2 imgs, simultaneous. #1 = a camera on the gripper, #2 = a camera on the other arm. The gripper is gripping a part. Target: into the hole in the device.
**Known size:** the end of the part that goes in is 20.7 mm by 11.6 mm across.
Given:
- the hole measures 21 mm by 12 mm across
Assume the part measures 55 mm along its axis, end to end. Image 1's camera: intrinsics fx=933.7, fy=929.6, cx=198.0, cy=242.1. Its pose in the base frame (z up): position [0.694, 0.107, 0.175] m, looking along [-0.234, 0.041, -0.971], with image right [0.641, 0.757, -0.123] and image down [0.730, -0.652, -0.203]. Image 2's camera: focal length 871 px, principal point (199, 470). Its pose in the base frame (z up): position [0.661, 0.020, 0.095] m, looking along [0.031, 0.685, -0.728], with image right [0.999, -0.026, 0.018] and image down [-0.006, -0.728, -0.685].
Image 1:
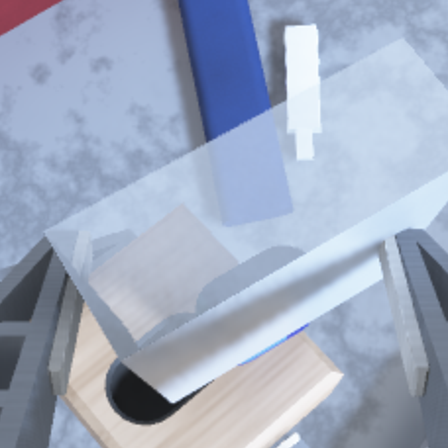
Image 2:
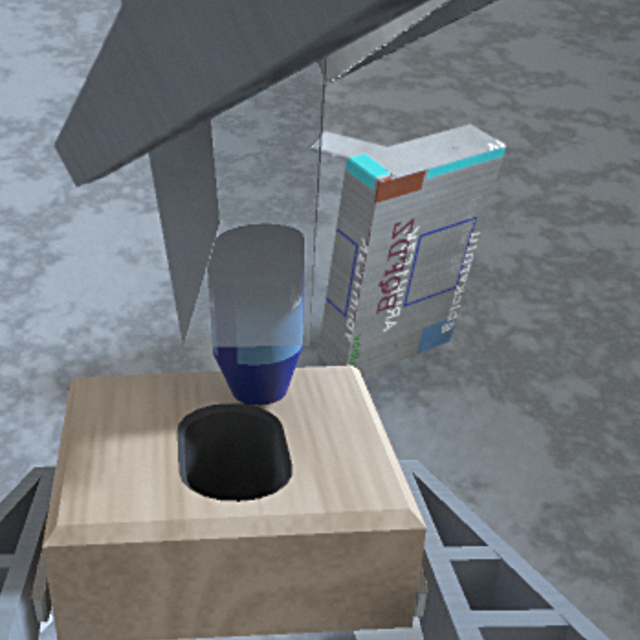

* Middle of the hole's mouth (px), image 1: (166, 367)
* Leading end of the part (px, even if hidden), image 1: (254, 331)
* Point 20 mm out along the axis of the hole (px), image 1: (166, 333)
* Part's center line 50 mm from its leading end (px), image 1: (269, 206)
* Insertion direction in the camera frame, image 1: [-0.03, 0.38, 0.93]
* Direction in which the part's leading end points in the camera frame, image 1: [0.02, 0.39, 0.92]
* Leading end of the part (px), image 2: (261, 380)
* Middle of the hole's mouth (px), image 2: (232, 448)
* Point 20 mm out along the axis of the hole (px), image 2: (231, 295)
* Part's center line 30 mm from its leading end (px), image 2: (254, 158)
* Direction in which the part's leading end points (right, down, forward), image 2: [0.07, 0.81, 0.58]
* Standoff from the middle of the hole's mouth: 1.1 mm
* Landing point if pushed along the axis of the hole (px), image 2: (261, 387)
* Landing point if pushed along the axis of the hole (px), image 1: (254, 332)
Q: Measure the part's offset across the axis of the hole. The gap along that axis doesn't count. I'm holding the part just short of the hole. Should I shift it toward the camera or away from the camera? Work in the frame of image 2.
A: I should shift it toward the camera.
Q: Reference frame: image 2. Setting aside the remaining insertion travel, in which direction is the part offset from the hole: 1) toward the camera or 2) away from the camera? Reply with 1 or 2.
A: 2
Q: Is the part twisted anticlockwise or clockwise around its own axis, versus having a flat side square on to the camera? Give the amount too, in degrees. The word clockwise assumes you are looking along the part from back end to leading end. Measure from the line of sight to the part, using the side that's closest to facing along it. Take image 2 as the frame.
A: Clockwise, 5°
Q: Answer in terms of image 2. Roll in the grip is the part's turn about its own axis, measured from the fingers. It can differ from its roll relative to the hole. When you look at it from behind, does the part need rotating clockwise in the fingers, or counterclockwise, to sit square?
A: clockwise
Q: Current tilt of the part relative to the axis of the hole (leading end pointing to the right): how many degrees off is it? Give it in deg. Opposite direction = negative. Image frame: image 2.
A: 2
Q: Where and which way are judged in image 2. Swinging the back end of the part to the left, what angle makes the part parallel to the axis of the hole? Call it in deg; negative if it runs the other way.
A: -2
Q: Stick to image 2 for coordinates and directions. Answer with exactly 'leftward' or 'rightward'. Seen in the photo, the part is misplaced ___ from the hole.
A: rightward
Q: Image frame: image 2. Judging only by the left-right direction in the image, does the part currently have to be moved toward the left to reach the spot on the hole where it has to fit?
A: Yes
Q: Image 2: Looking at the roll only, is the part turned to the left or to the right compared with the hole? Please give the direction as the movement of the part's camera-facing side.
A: Left
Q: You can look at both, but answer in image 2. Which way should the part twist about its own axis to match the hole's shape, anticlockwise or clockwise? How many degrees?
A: Anticlockwise, 10°
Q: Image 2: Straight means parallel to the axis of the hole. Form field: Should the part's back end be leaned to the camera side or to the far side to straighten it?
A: The back end should be leaned 2° to the far side.
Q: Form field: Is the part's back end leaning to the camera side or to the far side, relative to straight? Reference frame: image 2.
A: The back end leans 2° to the camera side.
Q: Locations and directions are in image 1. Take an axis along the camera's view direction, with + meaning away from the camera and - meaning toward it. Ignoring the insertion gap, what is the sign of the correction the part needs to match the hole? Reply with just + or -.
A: -
